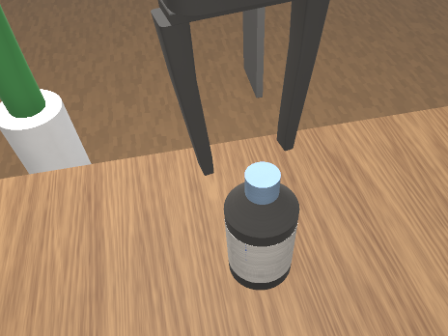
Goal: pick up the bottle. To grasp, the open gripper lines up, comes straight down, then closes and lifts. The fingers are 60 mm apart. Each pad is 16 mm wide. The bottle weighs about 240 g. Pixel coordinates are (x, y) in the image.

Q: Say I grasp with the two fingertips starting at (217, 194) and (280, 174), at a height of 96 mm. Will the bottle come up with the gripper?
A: No.
